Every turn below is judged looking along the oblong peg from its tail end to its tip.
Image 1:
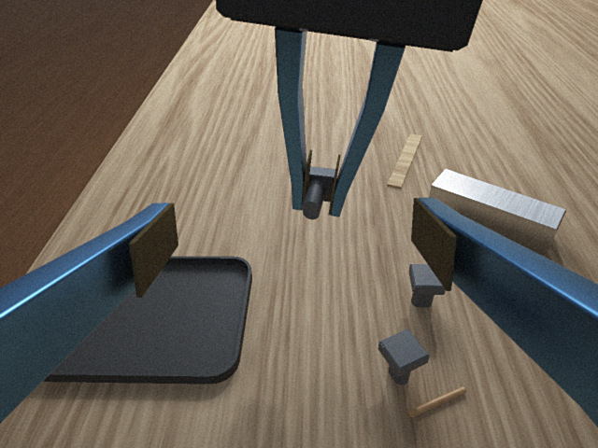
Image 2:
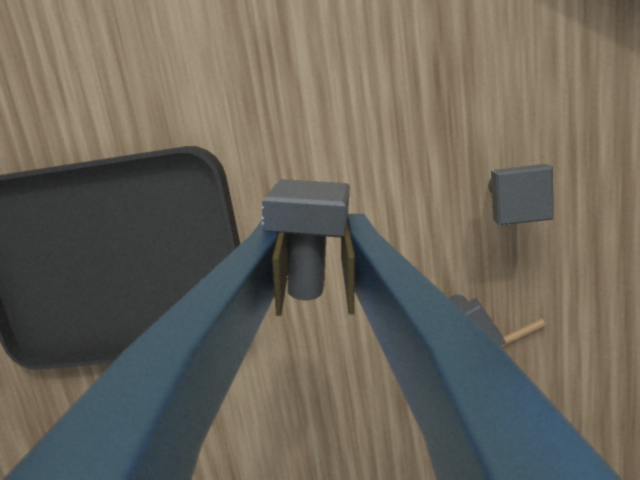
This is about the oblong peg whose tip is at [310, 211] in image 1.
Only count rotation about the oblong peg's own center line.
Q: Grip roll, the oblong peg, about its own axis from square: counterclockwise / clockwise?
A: Clockwise
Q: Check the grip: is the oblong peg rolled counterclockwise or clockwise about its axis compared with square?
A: Clockwise
